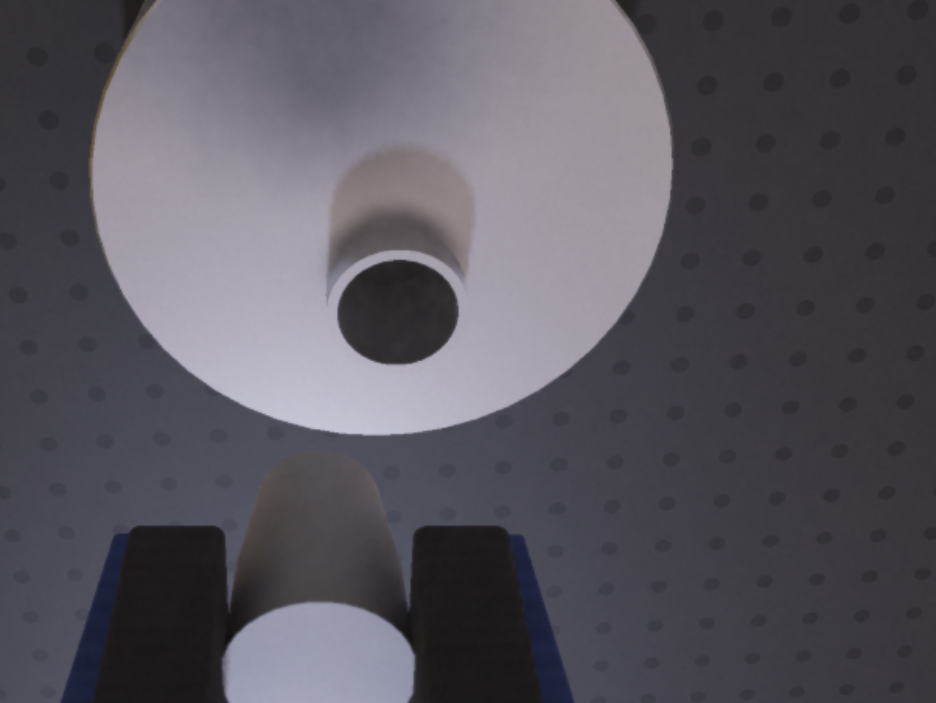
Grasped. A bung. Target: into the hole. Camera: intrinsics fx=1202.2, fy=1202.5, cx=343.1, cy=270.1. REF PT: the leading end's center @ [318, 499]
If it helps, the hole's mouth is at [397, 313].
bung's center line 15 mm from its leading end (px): [318, 584]
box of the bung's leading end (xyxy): [258, 451, 378, 545]
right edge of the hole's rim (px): [458, 310]
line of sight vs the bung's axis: 39°
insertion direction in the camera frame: [-0.01, -0.47, 0.88]
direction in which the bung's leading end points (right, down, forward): [-0.02, -0.47, 0.88]
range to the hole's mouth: 19.7 cm
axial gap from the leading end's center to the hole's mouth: 51.7 mm
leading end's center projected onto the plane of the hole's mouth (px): [319, 296]
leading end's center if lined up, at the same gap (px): [420, 520]
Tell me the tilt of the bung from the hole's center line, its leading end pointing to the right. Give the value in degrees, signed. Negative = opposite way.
0
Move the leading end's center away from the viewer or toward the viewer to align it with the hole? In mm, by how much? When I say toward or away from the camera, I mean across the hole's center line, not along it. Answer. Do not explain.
4.1 mm away
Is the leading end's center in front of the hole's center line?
yes
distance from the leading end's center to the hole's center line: 13.2 mm
